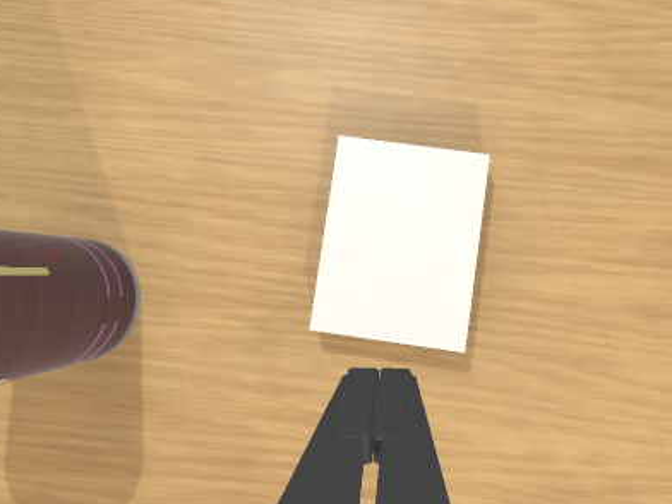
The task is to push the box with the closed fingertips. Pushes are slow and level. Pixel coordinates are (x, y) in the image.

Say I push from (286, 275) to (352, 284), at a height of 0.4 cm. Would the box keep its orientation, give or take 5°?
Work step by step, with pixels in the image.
In the image, it goes mostly right.
The center of mass is at (401, 242).
The push's line passes below the center of mass.
Pushing right, below the center of mass, turns it counterclockwise.
Answer: No.
